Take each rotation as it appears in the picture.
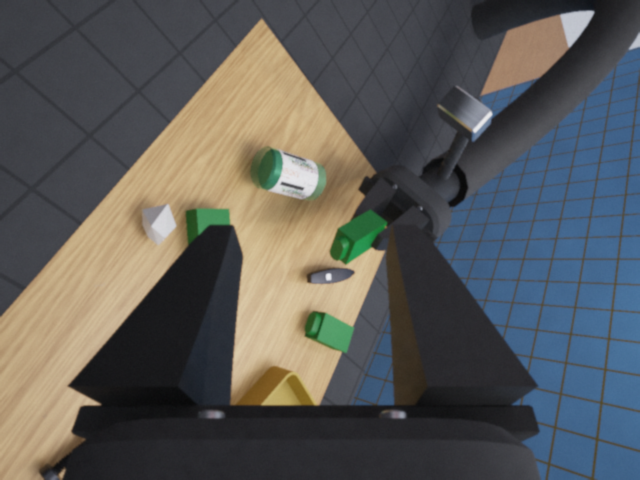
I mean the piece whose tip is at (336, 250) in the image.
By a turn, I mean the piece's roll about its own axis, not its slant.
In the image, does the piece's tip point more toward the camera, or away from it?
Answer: toward
